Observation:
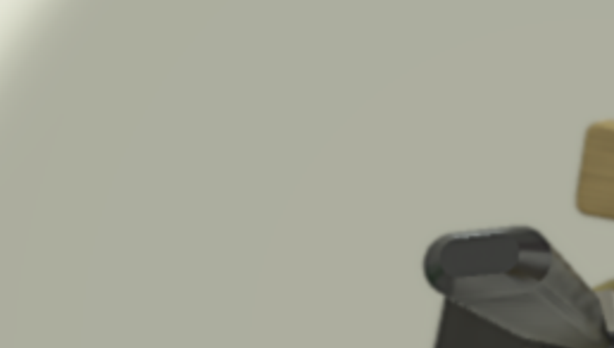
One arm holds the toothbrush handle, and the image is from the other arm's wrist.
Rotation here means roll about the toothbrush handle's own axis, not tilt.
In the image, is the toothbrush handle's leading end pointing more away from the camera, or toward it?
toward

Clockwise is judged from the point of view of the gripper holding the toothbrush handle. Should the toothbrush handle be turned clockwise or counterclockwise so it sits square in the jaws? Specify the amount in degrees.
counterclockwise, 16°

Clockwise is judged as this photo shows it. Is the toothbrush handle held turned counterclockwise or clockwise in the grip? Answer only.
counterclockwise
